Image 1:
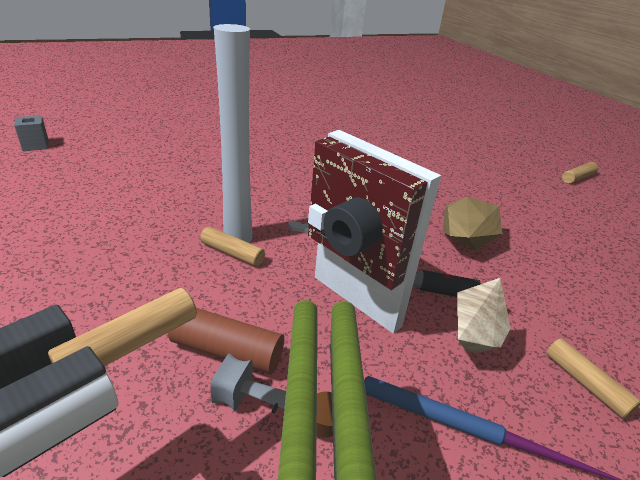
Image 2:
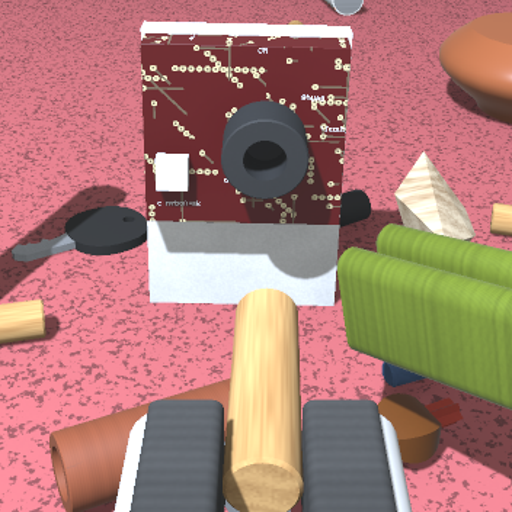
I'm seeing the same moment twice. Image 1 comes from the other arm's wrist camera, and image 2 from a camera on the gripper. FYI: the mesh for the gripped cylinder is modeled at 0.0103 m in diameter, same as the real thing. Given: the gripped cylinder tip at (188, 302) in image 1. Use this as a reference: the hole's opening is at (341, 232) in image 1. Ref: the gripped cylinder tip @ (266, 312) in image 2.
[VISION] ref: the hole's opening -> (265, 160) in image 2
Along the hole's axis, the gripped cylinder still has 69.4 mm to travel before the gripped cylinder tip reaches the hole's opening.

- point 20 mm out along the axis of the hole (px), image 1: (305, 251)
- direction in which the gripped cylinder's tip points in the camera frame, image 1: [0.72, -0.37, 0.59]
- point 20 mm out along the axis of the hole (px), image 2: (265, 198)
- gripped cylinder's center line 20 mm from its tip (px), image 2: (264, 394)
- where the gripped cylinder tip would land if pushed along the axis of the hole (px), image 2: (265, 144)
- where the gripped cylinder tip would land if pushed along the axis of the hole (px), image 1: (342, 224)
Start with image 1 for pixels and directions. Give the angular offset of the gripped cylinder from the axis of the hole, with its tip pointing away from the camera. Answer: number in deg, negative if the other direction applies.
-1.4
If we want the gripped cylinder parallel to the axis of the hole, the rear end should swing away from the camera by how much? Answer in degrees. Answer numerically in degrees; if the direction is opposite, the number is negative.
-1.4
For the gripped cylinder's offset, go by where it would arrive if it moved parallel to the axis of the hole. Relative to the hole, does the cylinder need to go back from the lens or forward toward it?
Back from the lens, 3.1 mm.
